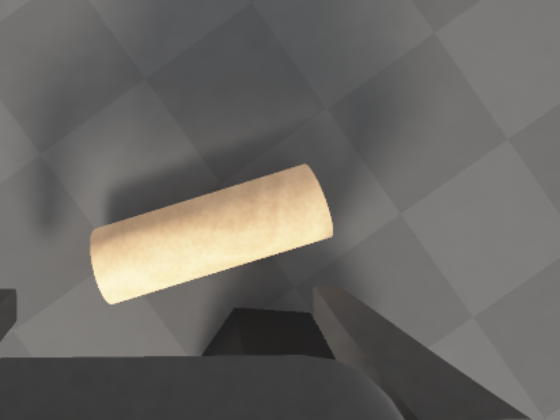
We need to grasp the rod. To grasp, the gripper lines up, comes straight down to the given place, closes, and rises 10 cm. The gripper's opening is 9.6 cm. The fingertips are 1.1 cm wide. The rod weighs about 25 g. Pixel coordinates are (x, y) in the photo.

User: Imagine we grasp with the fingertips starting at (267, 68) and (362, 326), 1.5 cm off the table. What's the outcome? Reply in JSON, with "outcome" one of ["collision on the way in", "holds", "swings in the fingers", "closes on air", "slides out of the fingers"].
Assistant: {"outcome": "holds"}
